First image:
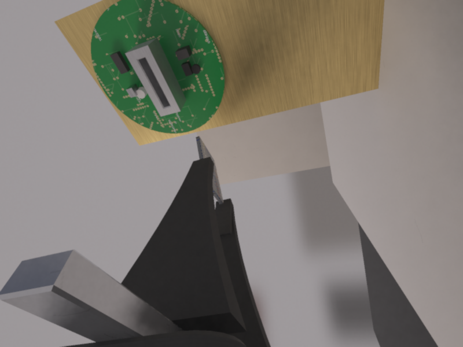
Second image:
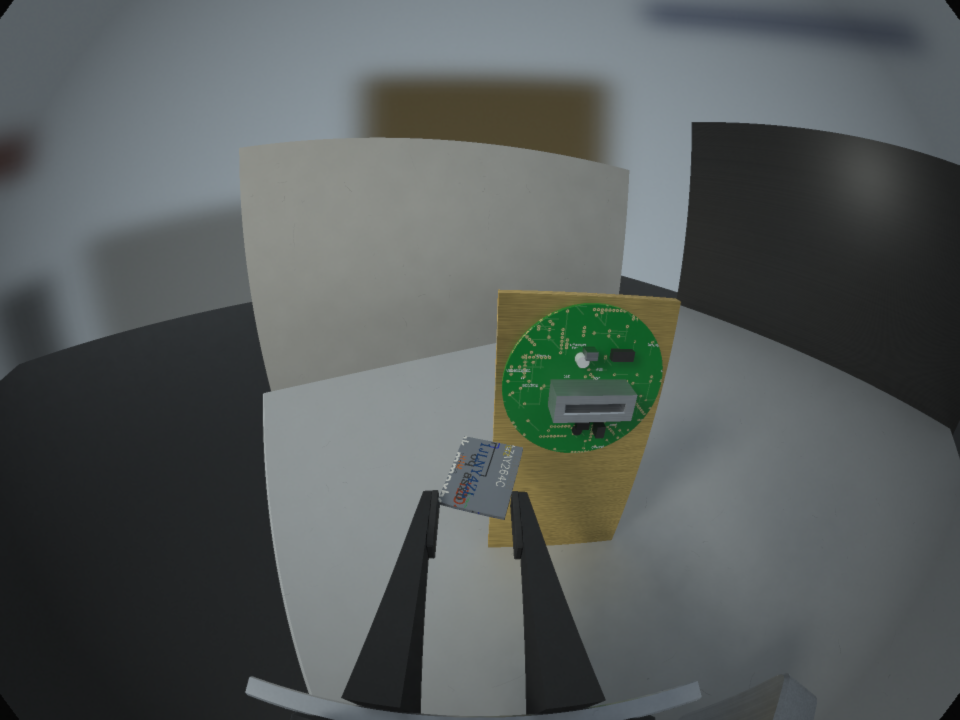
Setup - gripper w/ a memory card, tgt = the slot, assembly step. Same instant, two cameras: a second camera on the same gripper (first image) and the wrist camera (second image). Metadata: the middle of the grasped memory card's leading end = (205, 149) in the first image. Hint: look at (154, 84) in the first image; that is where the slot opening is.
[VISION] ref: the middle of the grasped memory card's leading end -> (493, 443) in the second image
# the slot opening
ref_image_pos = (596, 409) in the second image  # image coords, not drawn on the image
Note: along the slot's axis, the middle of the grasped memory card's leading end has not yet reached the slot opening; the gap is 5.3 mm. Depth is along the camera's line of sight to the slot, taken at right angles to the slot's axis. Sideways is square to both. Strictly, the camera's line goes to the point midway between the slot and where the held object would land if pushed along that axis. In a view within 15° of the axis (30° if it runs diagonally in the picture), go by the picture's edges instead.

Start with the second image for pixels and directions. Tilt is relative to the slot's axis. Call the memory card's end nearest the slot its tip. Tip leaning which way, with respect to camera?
Toward the camera.

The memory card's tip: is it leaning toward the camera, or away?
toward
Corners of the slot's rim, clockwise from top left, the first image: (137, 60), (144, 57), (170, 106), (163, 107)
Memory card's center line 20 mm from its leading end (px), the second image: (479, 483)
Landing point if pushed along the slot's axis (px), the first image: (207, 144)

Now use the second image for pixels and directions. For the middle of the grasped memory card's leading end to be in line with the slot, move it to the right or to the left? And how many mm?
Right, 43.3 mm

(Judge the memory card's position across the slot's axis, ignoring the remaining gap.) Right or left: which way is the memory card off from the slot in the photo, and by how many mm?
Left, 43.3 mm
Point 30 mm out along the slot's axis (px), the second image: (619, 455)
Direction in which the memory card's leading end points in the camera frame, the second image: [0.27, -0.58, 0.77]
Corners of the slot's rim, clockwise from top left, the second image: (566, 405), (625, 404), (623, 412), (565, 413)
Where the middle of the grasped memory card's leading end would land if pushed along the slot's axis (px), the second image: (492, 435)

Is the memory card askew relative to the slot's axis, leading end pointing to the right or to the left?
Right

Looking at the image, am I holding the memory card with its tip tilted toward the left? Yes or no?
No
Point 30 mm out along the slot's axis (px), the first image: (131, 112)
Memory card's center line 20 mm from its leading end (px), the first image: (210, 176)
